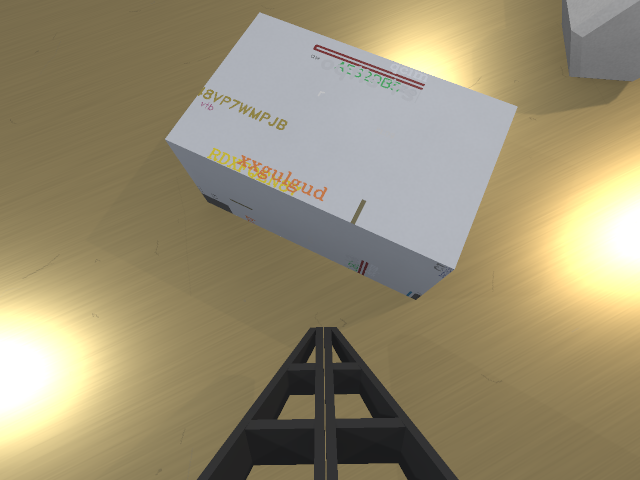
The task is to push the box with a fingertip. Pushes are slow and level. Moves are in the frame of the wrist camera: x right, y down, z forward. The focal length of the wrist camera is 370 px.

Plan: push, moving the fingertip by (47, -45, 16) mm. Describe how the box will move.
It slides, and turns counterclockwise by about 40° (seen from above).

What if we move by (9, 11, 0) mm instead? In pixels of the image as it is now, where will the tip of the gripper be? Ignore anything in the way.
(360, 377)

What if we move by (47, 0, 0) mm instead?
(516, 334)

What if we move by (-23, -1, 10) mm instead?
(240, 320)

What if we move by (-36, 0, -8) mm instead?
(159, 343)

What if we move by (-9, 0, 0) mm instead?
(285, 334)

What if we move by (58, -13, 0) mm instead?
(560, 281)

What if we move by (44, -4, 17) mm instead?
(476, 306)
